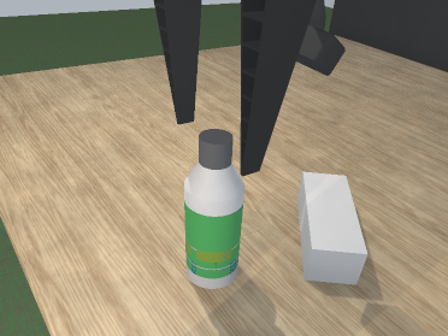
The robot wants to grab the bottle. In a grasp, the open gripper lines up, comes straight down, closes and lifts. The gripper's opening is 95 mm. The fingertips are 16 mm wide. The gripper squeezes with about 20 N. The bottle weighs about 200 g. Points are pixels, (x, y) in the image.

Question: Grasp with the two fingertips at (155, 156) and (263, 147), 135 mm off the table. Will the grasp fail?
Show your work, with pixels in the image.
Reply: Way in: clear.
The fingers overlap it by 19 mm from their tips.
Width at the pads: 27 mm
Once gripped, the pads press on it about 5° from head-on.
Weight: about 200 g
Center of mass: (213, 222), 9 mm horizontally from the middle of where it's gripped
The pads can hold that.
Answer: No
